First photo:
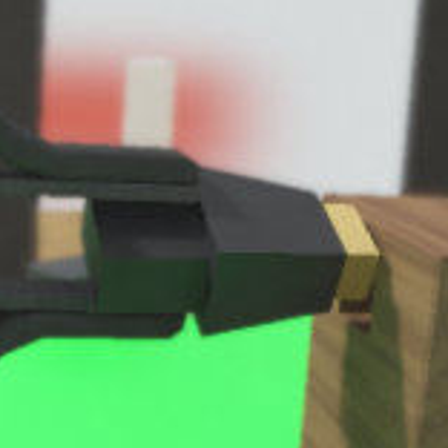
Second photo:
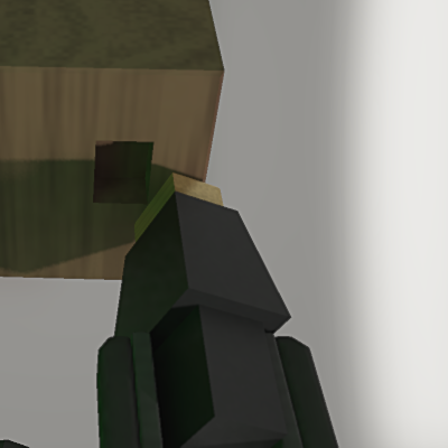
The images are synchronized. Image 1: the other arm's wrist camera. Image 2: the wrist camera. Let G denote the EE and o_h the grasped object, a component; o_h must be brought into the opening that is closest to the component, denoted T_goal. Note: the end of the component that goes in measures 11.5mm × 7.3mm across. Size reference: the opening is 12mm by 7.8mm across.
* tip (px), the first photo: (360, 251)
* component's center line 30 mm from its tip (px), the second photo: (202, 405)
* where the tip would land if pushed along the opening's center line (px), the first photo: (372, 251)
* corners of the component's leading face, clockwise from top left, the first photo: (354, 207), (380, 254), (366, 297), (341, 248)
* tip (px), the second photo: (175, 204)

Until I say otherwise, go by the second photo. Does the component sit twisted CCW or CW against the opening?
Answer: It sits twisted 23° CW.

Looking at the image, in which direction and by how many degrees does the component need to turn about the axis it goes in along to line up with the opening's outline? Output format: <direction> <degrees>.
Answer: counterclockwise 23
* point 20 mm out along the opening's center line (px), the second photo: (127, 290)
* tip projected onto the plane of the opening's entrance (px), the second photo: (174, 195)
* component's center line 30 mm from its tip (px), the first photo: (139, 246)
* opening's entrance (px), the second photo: (122, 173)
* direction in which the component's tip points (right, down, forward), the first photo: [0.95, -0.02, 0.30]

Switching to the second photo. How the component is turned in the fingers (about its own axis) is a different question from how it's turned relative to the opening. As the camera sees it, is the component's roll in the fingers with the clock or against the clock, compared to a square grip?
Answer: with the clock

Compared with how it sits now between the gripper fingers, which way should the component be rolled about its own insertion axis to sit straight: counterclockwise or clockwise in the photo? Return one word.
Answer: counterclockwise

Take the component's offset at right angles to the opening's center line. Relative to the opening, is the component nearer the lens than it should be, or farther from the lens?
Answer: Farther

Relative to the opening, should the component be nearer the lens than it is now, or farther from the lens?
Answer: Nearer
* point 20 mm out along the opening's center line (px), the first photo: (216, 298)
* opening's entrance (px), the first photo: (355, 298)
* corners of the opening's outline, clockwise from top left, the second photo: (95, 140), (154, 141), (147, 204), (92, 202)

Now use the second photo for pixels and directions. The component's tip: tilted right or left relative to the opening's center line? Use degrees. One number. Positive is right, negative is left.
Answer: -1

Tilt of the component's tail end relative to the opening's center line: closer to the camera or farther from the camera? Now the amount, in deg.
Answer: farther, 1°

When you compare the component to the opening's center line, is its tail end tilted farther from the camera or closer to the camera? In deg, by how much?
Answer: farther, 1°
